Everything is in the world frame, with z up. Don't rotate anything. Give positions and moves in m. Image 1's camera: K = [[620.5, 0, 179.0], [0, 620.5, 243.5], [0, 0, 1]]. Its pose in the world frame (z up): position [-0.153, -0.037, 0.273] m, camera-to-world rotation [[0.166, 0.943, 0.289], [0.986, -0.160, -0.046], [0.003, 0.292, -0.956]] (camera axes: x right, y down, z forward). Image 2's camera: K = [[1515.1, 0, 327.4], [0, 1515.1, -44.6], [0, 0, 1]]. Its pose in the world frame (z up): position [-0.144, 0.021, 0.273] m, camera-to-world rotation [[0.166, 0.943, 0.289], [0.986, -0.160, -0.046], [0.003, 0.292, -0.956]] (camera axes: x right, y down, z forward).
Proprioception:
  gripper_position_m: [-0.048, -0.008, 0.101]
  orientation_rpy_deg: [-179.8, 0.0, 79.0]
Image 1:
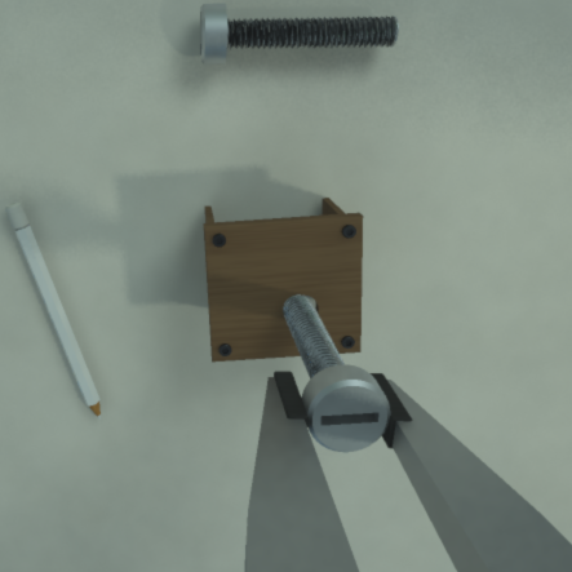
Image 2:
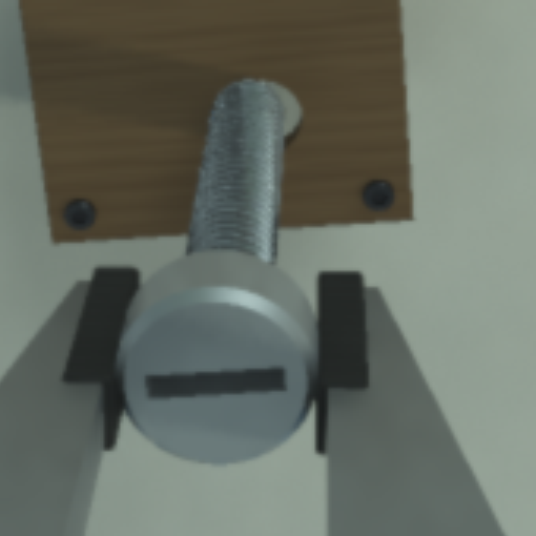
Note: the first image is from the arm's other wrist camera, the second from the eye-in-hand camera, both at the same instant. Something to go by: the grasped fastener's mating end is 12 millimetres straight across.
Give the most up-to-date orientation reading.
[-179.8, 0.0, 79.0]
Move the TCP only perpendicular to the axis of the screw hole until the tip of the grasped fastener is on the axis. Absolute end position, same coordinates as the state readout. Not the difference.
[-0.046, -0.006, 0.101]
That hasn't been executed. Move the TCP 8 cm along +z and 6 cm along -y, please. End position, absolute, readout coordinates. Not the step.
[-0.048, -0.068, 0.181]
